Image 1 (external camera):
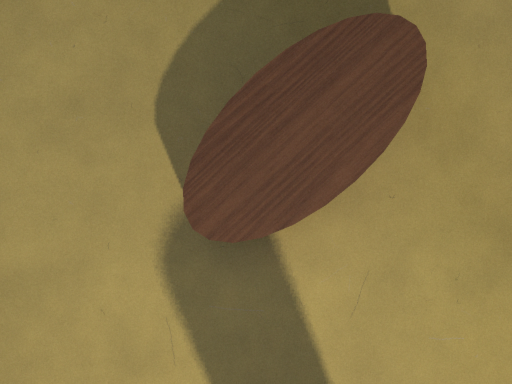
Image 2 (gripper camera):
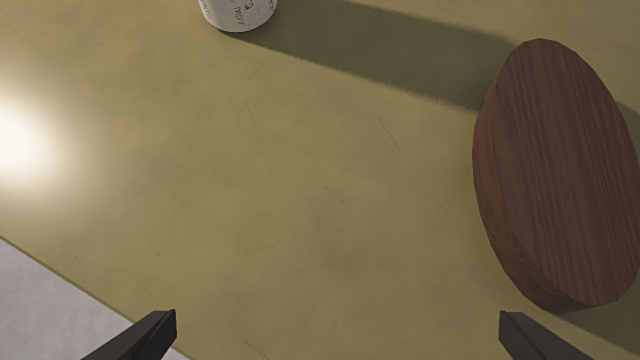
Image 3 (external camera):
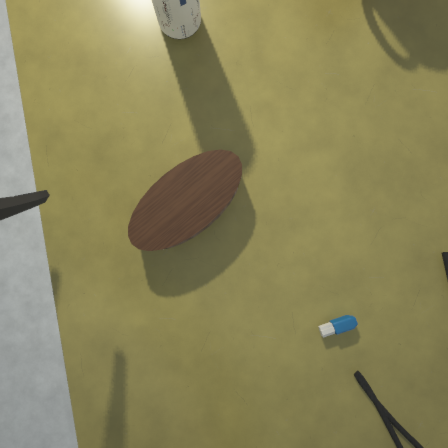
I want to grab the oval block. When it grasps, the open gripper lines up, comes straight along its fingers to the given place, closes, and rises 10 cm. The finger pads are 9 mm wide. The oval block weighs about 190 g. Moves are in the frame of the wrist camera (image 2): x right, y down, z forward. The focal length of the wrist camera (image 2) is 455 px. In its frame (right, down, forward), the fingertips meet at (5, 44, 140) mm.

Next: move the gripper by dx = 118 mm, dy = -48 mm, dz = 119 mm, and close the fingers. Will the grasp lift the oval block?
Yes.
